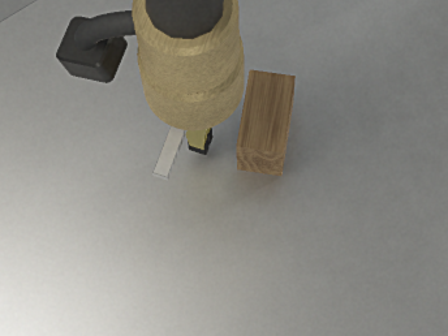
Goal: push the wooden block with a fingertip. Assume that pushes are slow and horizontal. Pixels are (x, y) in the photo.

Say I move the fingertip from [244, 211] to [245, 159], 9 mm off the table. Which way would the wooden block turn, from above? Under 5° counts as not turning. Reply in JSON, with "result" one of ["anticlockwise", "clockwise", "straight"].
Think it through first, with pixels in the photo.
In the photo, it goes mostly up.
The center of mass is at [265, 123]. Projected to the push's height, it's at [265, 130].
The push's line passes left of the center of mass.
Pushing up, left of the center of mass, turns it clockwise.
Answer: {"result": "clockwise"}
